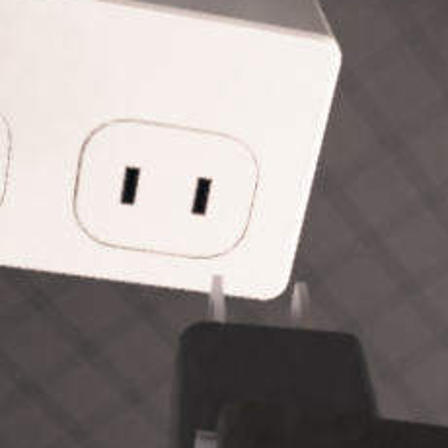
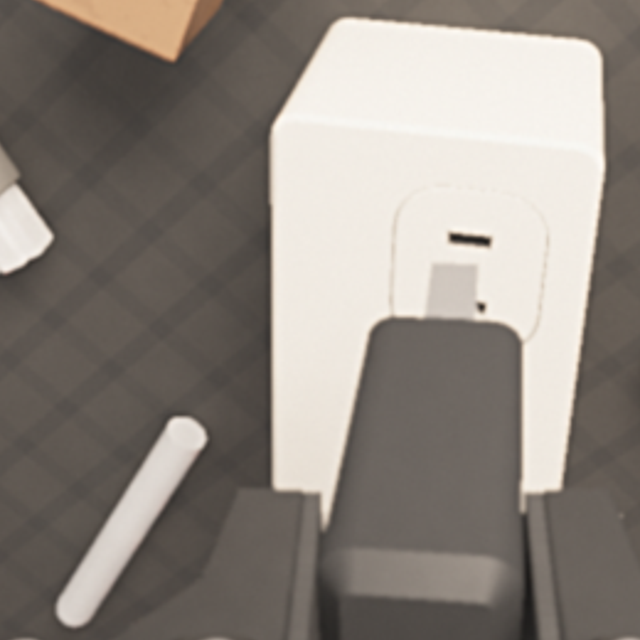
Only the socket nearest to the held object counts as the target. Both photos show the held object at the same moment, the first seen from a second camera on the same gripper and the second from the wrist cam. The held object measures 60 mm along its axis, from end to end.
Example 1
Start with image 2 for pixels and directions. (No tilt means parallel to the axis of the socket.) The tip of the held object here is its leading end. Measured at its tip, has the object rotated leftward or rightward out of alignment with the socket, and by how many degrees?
Leftward, 3°
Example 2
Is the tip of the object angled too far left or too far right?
Too far left
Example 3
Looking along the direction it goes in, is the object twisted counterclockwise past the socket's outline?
Yes.
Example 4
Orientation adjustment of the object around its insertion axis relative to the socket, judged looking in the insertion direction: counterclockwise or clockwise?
clockwise
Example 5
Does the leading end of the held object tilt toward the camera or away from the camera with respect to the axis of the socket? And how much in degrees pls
0°
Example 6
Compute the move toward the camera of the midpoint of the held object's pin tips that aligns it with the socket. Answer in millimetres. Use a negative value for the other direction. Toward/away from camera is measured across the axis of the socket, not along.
-14.1
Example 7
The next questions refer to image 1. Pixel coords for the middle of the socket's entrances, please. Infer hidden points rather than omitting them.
(165, 191)
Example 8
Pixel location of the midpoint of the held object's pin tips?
(256, 294)
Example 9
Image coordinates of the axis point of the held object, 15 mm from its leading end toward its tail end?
(263, 354)
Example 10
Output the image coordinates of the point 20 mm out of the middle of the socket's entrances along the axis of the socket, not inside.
(164, 245)
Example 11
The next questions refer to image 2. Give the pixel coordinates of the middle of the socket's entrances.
(467, 273)
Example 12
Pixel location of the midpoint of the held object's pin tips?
(454, 306)
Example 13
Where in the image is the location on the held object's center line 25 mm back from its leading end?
(441, 425)
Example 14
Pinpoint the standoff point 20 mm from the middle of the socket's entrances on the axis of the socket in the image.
(454, 344)
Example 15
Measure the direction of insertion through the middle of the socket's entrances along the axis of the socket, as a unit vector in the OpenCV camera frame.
[0.13, -0.43, 0.89]
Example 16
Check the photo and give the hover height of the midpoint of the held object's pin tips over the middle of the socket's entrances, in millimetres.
31.3 mm
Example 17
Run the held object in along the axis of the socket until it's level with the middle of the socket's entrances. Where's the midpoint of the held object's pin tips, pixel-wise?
(474, 197)
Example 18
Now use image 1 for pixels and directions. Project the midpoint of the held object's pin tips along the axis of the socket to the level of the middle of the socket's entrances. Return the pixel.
(244, 203)
